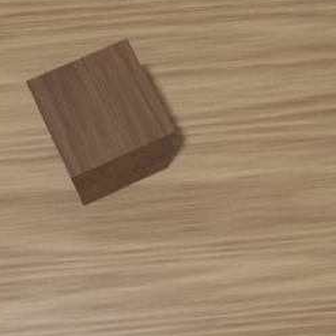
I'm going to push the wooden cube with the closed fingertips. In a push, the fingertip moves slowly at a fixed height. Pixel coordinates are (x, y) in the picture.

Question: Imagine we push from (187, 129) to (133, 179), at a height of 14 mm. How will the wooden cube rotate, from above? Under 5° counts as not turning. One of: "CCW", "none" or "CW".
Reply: CW
